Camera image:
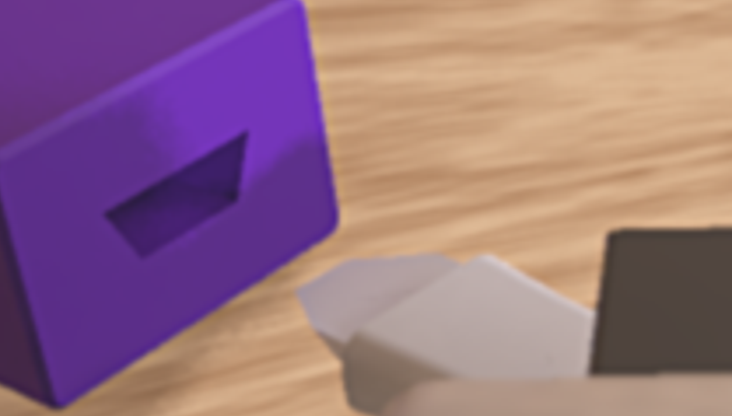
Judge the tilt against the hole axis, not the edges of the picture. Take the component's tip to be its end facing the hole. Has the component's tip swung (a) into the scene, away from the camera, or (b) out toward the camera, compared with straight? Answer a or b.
a

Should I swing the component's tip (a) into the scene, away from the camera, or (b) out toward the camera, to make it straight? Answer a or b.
b

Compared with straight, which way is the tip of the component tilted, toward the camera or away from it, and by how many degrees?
Away from the camera, 3°

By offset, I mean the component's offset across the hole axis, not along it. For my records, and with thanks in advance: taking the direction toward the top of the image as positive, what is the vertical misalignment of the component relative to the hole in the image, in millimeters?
-1.4 mm

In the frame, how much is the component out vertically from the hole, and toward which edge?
1.4 mm, toward the bottom edge

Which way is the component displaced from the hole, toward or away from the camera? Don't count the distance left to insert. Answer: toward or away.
away

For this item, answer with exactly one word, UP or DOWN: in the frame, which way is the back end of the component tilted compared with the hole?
DOWN

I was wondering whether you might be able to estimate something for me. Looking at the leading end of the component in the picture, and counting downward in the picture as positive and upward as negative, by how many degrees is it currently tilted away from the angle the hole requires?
-3°
